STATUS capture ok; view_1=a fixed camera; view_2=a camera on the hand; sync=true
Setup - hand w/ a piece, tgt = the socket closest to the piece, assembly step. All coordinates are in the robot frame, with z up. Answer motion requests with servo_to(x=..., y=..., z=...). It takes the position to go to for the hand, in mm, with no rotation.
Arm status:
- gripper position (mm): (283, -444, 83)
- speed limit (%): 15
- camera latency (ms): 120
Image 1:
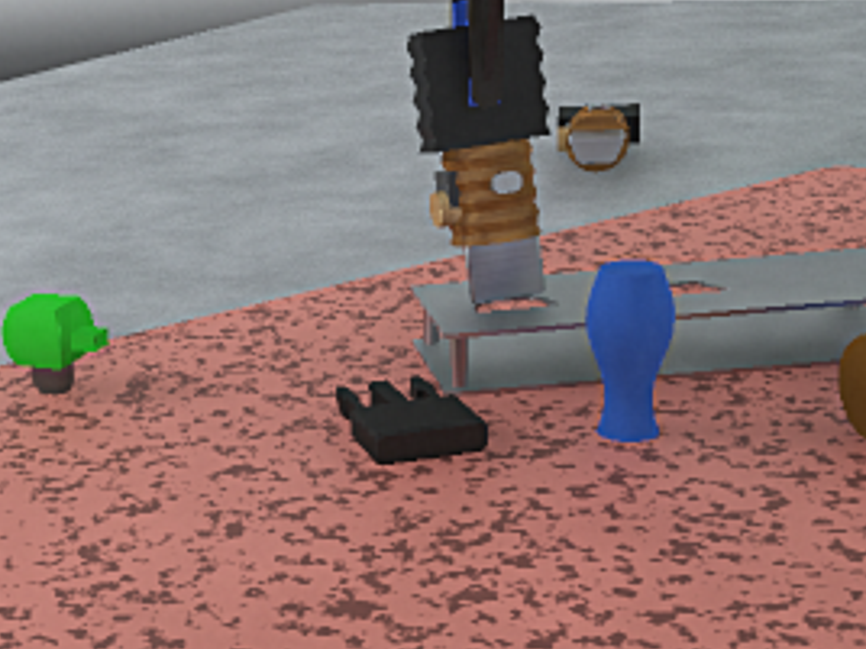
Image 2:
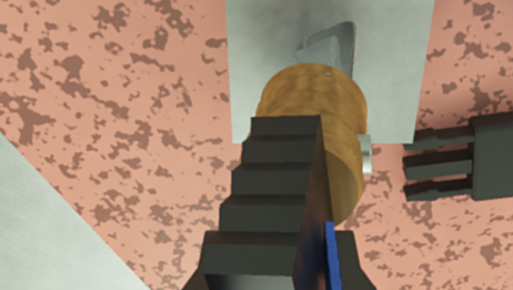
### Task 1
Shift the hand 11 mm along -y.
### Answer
servo_to(x=283, y=-455, z=83)
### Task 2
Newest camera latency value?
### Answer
120 ms
